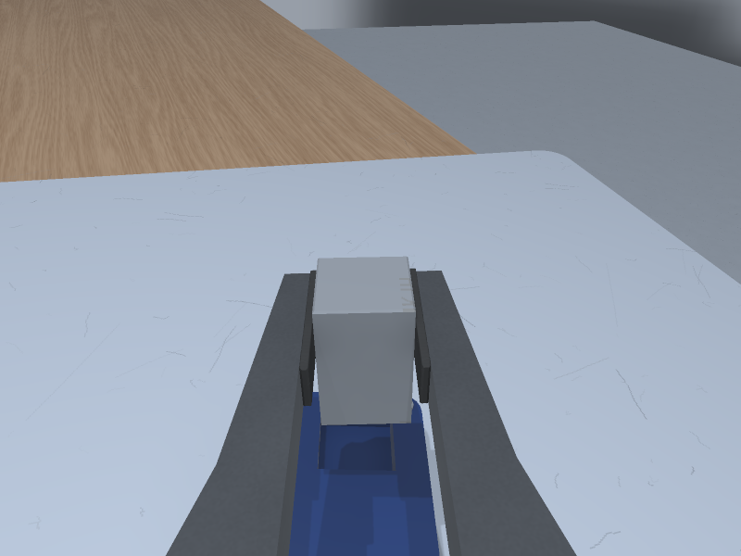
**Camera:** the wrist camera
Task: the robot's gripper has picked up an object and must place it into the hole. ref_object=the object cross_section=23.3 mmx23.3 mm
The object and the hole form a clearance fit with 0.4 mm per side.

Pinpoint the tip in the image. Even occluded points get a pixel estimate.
[365, 392]
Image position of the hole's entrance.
[356, 438]
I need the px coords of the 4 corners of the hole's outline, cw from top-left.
[321, 409], [391, 411], [395, 470], [317, 468]
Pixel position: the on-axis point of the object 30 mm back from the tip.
[363, 306]
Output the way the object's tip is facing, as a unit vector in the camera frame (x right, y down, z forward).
[0.01, 0.83, 0.56]
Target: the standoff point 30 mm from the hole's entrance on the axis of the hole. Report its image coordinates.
[361, 371]
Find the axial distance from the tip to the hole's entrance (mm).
32.8 mm
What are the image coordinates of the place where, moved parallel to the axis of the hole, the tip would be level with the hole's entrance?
[359, 467]
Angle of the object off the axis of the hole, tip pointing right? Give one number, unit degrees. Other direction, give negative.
4
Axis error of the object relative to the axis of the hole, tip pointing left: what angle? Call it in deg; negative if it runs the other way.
-4
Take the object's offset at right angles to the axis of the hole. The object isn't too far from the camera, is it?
No, it isn't.
